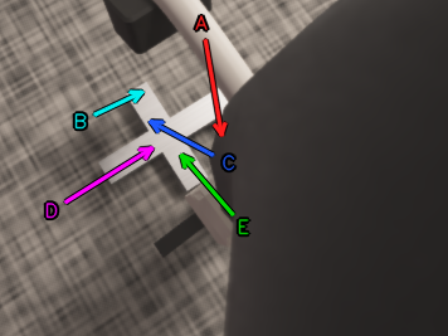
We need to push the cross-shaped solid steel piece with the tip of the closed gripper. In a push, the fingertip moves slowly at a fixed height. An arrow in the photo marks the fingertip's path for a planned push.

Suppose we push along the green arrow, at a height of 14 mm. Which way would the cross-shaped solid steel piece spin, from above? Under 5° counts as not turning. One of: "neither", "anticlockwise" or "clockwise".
neither
